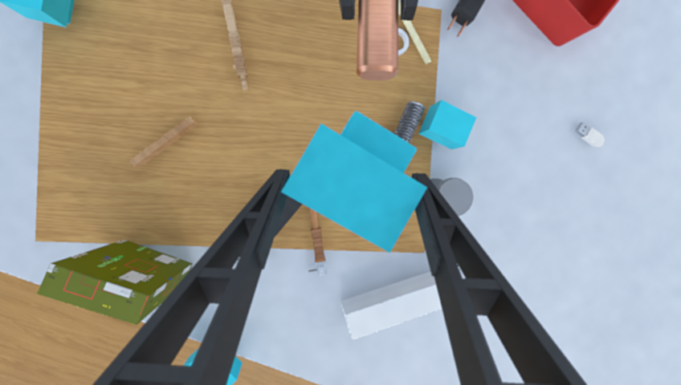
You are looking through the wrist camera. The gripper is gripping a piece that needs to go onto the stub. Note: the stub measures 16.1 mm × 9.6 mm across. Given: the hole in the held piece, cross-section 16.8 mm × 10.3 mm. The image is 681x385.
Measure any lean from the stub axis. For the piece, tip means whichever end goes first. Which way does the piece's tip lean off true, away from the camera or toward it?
Toward
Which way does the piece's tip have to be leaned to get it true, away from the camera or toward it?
Away
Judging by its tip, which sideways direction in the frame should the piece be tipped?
Left
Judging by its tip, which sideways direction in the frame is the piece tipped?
Right
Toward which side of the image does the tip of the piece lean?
Right
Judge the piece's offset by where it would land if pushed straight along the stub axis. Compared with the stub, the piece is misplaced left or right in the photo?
Right
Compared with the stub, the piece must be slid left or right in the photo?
Left
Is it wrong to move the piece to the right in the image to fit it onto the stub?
Yes
